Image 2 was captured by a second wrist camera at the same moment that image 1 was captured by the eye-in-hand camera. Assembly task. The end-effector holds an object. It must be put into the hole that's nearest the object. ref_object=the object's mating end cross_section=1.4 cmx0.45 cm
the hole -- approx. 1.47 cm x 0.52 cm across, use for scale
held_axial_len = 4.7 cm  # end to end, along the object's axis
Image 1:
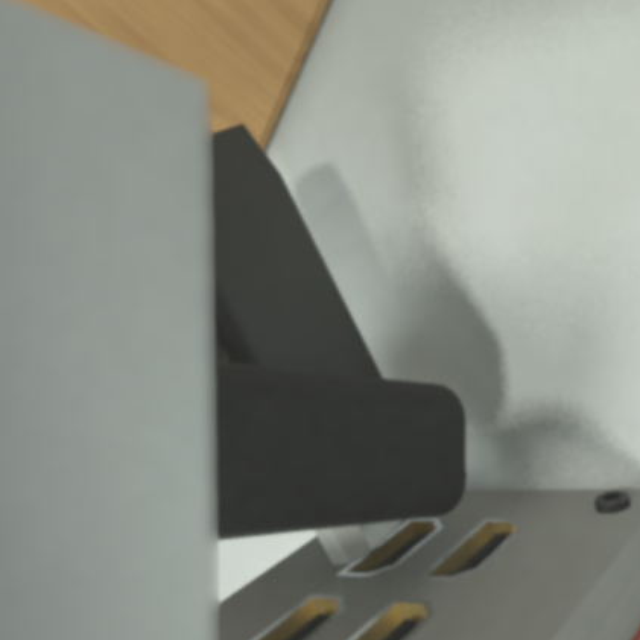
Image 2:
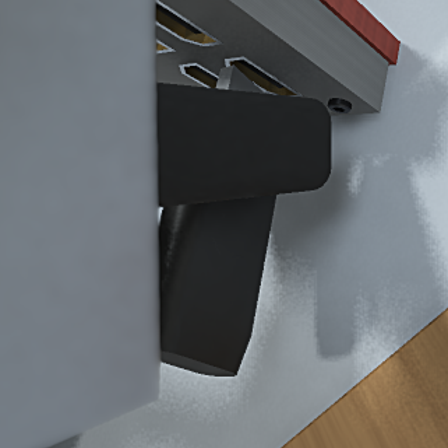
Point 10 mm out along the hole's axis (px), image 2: (248, 131)
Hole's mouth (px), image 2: (260, 78)
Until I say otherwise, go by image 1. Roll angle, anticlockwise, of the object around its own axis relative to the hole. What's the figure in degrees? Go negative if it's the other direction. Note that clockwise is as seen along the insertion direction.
-3
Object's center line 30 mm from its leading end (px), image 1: (258, 300)
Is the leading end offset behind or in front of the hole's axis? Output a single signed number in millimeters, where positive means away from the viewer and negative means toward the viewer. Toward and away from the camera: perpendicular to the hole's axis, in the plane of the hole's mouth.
-2
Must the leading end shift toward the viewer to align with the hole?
No
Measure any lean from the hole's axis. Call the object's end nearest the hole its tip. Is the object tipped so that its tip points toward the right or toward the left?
Its tip points toward the right.
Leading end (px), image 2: (248, 89)
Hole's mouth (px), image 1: (397, 545)
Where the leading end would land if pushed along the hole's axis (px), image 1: (388, 553)
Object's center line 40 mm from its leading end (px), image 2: (198, 316)
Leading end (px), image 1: (382, 530)
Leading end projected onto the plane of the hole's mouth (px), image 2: (252, 73)
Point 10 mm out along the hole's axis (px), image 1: (378, 470)
